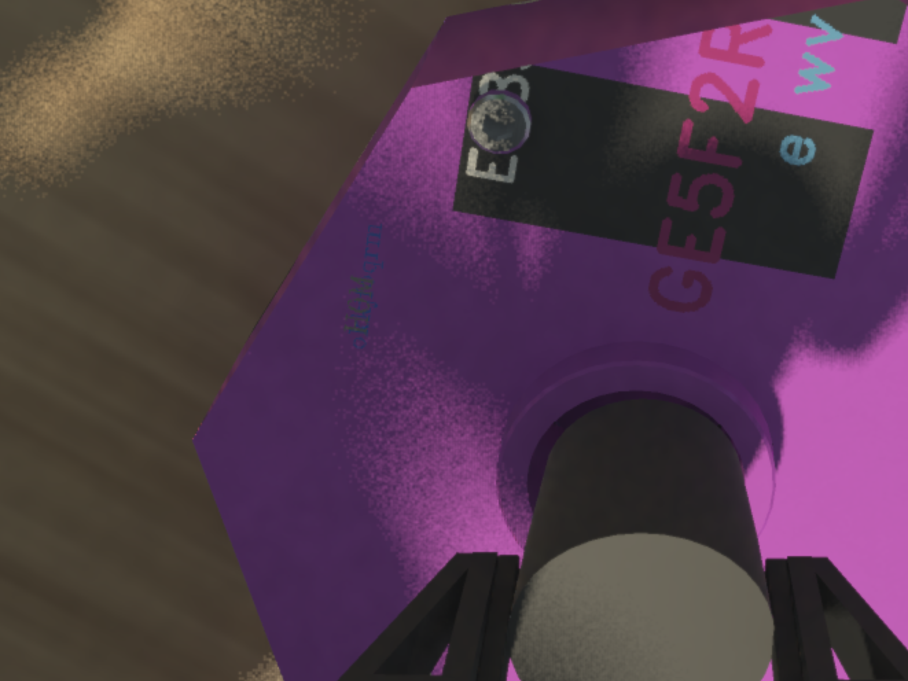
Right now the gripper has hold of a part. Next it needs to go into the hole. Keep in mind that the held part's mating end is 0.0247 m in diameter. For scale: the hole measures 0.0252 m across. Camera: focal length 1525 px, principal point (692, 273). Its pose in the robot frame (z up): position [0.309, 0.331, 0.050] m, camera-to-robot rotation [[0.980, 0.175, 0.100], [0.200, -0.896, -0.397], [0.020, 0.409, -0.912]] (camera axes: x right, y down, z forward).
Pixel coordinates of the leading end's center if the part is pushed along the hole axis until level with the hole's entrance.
(643, 470)

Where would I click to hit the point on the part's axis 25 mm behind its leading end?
(641, 631)

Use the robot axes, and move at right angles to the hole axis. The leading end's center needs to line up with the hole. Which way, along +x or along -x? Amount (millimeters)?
-x, 0.4 mm

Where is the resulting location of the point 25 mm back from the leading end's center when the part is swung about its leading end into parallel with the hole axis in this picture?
(641, 617)

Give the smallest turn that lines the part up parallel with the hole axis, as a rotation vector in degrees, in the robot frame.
[-4, -1, 0]

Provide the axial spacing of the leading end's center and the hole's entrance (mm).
2.7 mm

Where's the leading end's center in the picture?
(643, 482)

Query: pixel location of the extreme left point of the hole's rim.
(527, 484)

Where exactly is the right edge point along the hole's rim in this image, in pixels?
(744, 488)

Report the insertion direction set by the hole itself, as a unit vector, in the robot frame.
[0.00, 0.00, -1.00]

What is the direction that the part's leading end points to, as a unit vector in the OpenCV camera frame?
[-0.02, -0.47, 0.88]

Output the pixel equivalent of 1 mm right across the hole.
8.7

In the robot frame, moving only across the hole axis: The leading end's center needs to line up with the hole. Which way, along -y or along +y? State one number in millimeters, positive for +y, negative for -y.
-2.3

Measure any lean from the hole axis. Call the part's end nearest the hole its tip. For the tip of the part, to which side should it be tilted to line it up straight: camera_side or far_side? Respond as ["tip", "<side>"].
["tip", "far_side"]

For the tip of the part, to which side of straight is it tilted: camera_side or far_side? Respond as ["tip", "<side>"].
["tip", "camera_side"]

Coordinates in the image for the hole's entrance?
(636, 486)

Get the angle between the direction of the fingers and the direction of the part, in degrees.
5.6°

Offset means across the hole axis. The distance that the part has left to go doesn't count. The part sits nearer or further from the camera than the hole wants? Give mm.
Nearer, 2.2 mm.

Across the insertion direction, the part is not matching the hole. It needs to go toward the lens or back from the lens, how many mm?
Back from the lens, 2.2 mm.
